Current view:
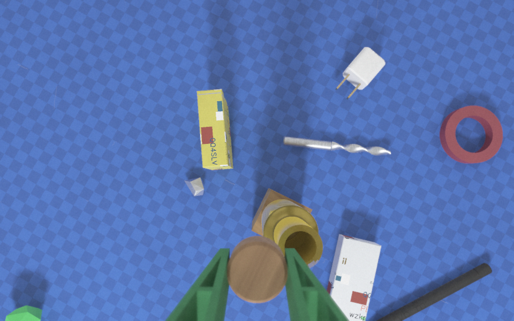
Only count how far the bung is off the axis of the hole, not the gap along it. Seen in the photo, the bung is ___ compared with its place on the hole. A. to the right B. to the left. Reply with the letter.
B
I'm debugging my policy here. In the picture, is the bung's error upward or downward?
Upward
